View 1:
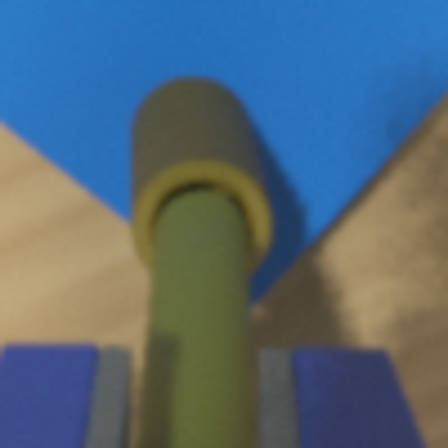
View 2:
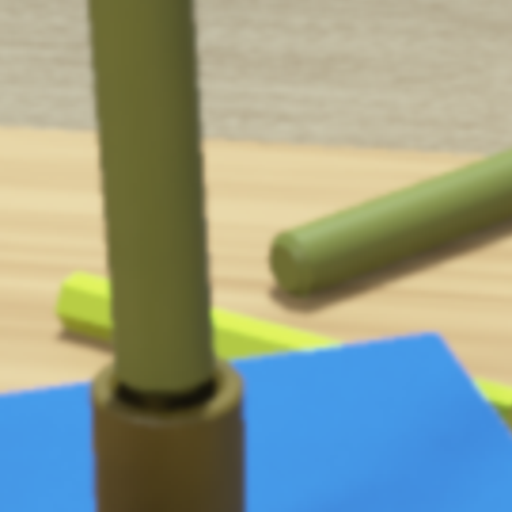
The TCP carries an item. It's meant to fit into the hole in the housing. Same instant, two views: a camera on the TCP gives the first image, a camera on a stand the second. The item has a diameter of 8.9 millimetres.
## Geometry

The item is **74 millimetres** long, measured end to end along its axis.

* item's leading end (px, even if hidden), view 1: (201, 230)
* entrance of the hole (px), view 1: (201, 229)
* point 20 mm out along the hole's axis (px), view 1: (210, 306)
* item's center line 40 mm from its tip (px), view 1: (196, 403)
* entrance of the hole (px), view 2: (167, 382)
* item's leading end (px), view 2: (166, 379)
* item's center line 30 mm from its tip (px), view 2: (144, 55)
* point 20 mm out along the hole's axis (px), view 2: (161, 173)
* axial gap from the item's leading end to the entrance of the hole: 0.3 mm
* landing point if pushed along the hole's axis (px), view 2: (166, 382)
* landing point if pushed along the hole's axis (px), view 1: (201, 229)
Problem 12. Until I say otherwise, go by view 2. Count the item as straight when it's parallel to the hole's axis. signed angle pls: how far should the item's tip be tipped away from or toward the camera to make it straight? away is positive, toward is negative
+2°
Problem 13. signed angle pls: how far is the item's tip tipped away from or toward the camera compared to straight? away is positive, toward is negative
-2°
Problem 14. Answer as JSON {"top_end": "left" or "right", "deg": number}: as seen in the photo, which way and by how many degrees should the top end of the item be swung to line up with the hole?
{"top_end": "right", "deg": 2}
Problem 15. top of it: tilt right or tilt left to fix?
right
